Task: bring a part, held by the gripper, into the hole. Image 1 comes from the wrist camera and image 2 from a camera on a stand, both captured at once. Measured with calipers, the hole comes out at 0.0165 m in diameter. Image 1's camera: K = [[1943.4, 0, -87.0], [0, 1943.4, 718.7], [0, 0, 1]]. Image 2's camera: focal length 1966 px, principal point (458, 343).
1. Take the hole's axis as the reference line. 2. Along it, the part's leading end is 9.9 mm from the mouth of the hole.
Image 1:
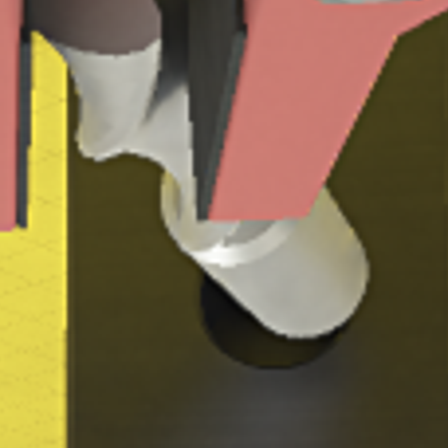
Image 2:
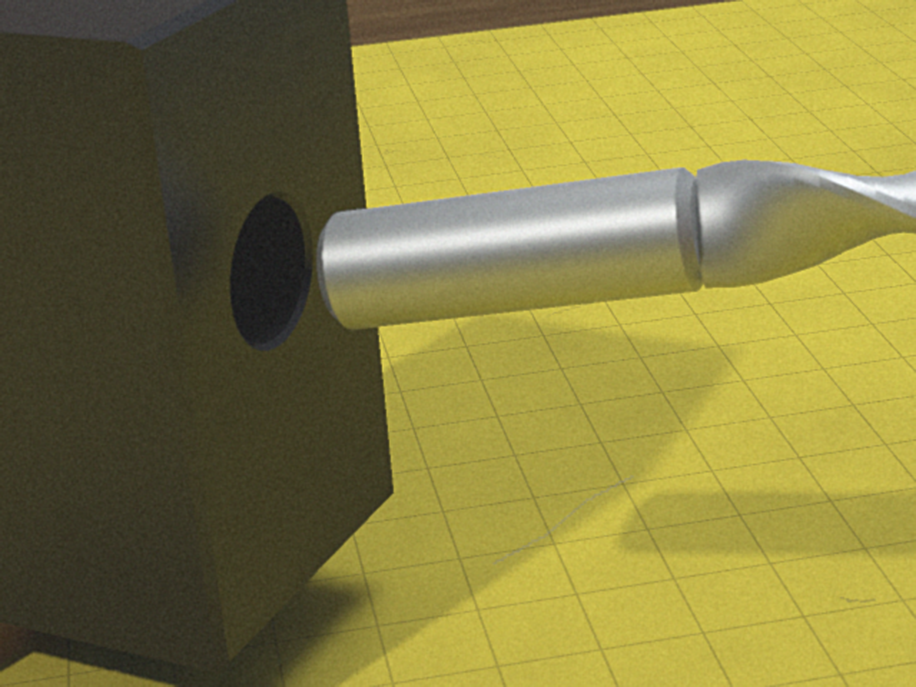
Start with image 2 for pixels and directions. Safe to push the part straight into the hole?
No. Swing the part's back end 13° toward the bottom of the picture and 6° toward the viewer, pivoting on its leading end. Move the part 4 mm away from the viewer. Then push it straight in.
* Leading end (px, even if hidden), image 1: (307, 277)
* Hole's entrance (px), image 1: (276, 291)
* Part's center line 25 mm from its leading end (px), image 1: (263, 225)
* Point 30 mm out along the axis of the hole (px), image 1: (282, 177)
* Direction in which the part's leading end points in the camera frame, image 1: [0.35, -0.02, 0.94]
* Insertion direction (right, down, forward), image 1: [0.16, 0.15, 0.98]
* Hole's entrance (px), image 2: (272, 271)
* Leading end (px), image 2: (335, 272)
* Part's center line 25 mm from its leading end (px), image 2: (558, 245)
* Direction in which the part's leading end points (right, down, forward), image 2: [-0.94, 0.10, 0.32]
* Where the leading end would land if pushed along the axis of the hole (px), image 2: (256, 262)
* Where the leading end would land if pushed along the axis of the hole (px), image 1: (303, 311)

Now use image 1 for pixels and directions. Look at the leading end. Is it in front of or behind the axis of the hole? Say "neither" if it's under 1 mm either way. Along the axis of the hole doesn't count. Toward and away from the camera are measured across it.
In front

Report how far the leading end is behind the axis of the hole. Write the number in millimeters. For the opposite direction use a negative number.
-2
